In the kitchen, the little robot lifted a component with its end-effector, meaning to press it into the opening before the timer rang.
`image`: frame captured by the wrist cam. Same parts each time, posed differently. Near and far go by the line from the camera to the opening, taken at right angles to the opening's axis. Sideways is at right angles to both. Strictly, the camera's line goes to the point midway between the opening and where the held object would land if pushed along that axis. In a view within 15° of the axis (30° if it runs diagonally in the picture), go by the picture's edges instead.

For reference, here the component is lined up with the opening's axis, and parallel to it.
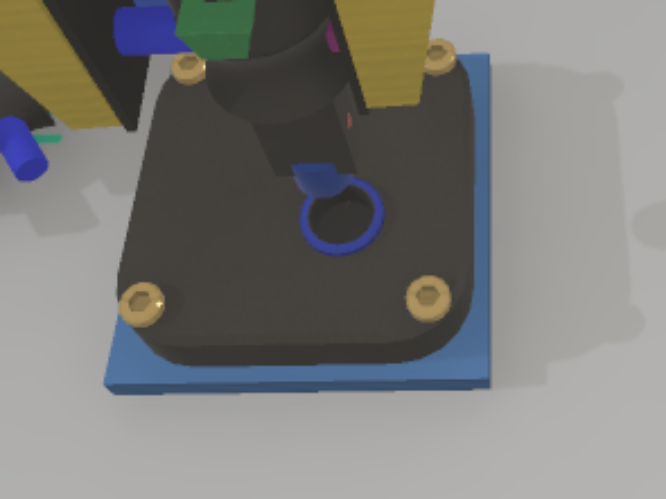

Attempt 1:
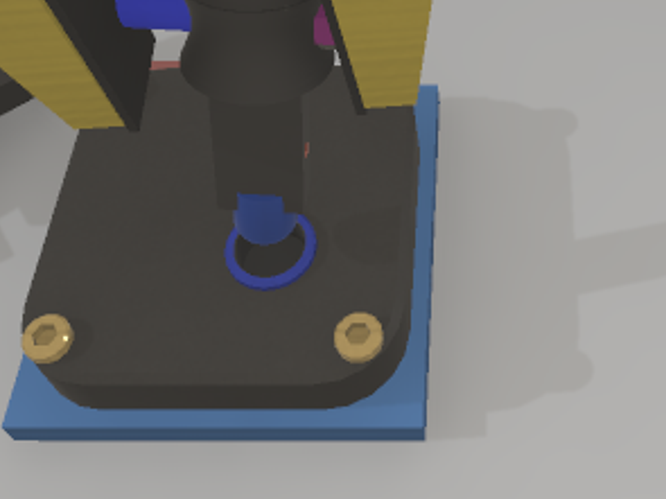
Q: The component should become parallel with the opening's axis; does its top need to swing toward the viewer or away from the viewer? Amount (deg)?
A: 10° toward
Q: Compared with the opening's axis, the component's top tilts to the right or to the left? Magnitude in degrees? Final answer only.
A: 12° right
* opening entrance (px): [269, 244]
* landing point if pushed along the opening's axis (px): [273, 244]
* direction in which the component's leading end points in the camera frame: [-0.07, 0.81, 0.57]

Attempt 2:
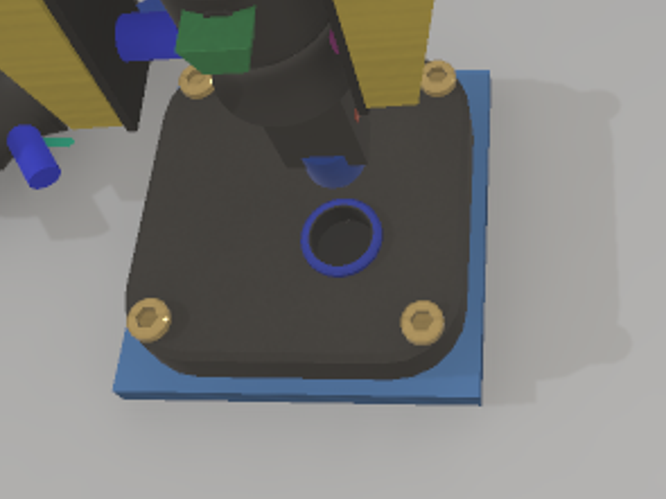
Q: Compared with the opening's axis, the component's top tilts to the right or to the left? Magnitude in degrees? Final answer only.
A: 2° left
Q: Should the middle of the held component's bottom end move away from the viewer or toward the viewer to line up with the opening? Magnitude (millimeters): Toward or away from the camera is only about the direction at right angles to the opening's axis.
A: 1.1 mm toward
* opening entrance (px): [340, 234]
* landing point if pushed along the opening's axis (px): [360, 218]
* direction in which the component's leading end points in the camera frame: [0.12, 0.55, 0.83]

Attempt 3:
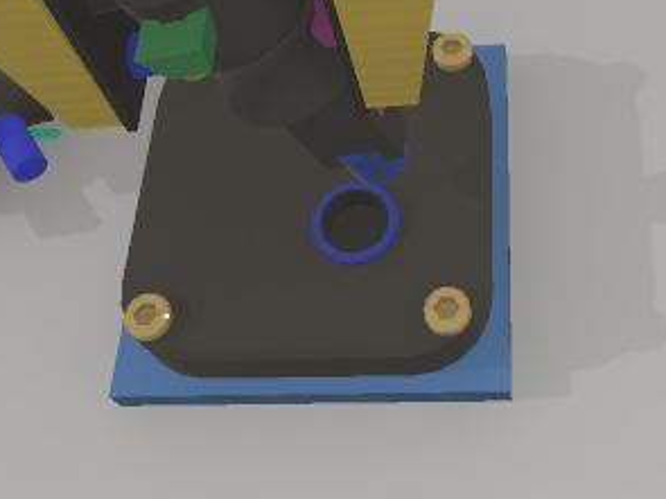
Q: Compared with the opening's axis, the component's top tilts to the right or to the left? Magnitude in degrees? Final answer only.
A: 14° left
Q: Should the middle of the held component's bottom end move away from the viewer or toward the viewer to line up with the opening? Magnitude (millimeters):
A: 3.4 mm toward
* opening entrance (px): [354, 219]
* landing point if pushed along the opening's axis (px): [390, 182]
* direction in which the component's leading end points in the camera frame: [0.33, 0.53, 0.78]
